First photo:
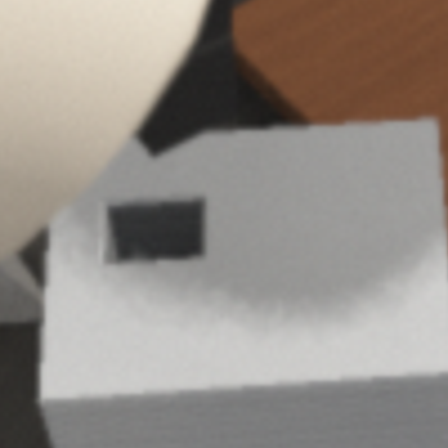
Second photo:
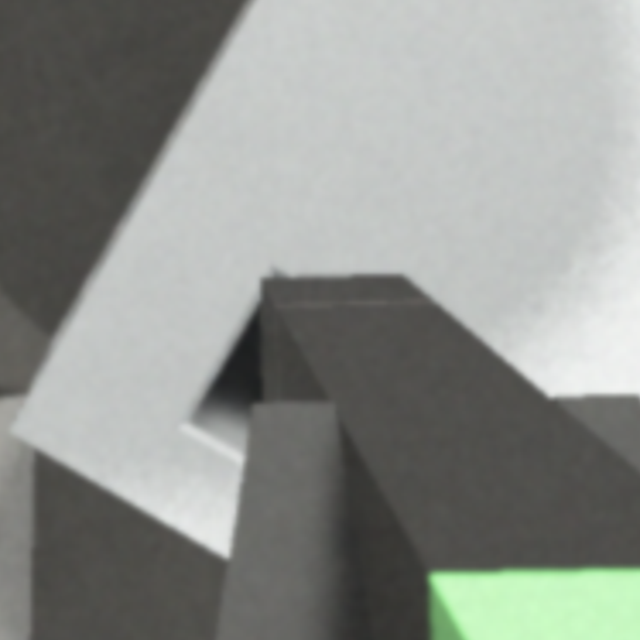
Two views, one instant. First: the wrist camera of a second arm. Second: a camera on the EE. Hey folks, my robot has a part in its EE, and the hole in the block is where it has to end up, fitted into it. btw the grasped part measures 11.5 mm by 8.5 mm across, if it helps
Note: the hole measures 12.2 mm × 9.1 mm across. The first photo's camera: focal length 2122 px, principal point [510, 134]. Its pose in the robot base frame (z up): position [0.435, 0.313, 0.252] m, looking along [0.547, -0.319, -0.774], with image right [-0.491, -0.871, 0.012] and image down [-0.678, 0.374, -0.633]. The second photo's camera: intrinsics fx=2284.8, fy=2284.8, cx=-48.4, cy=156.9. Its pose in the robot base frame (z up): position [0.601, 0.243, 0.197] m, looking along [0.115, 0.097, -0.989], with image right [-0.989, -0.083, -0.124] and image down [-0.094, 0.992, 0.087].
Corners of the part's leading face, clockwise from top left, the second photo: [259, 277], [402, 273], [408, 464], [265, 468]
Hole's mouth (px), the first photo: [153, 229]
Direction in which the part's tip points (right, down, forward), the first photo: [-0.07, 0.62, 0.78]
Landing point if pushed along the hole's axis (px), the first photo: [195, 223]
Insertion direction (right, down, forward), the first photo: [-0.01, 0.63, 0.77]
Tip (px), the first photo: [176, 113]
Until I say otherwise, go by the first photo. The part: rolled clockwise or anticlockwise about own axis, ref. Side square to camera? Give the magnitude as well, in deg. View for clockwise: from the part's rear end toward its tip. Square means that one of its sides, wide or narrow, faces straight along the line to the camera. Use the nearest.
Anticlockwise, 27.3 degrees
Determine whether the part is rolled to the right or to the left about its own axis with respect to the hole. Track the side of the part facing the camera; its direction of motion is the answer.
Right
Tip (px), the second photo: [333, 371]
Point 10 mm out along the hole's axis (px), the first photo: [143, 179]
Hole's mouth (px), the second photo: [287, 383]
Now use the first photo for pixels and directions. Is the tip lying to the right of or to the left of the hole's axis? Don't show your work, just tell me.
Right
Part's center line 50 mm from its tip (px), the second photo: [453, 559]
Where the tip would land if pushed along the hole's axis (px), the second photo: [320, 315]
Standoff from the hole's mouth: 21.6 mm
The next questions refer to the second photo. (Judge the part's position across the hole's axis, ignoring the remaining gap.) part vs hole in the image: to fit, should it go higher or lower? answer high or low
low
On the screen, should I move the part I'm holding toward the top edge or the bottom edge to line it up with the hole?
bottom
